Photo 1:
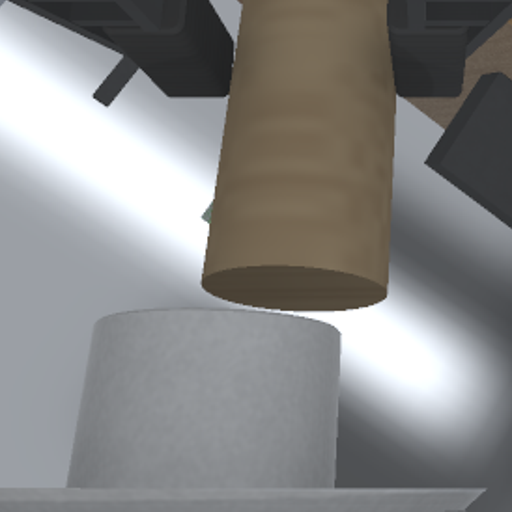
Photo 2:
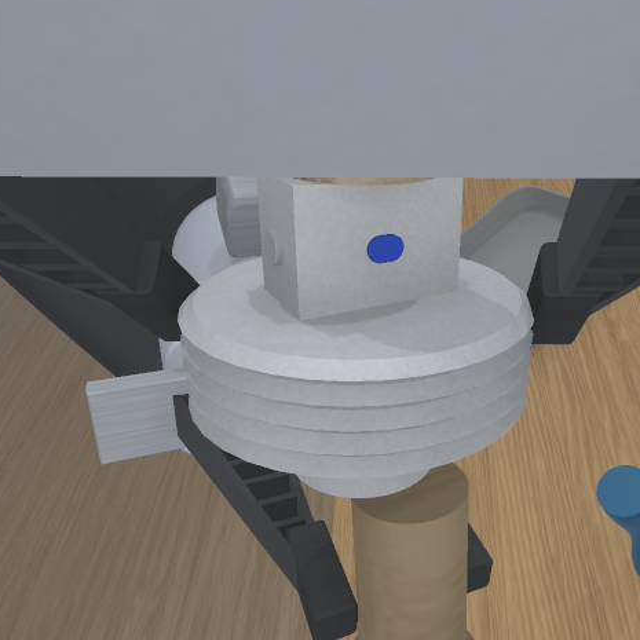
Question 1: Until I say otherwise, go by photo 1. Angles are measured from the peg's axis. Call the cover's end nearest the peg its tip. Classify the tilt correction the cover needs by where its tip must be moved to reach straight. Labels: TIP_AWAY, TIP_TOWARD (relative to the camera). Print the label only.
TIP_AWAY
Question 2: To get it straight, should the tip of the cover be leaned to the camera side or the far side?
Lean it 2° to the far side.
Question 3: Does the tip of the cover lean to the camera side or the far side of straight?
It leans to the camera side, by 2°.
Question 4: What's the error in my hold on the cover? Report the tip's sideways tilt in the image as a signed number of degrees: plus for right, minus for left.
-2°
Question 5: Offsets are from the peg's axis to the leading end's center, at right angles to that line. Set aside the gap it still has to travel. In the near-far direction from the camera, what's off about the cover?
It's too near the camera.
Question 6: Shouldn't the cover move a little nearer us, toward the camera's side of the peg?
No
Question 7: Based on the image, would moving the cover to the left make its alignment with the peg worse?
Yes
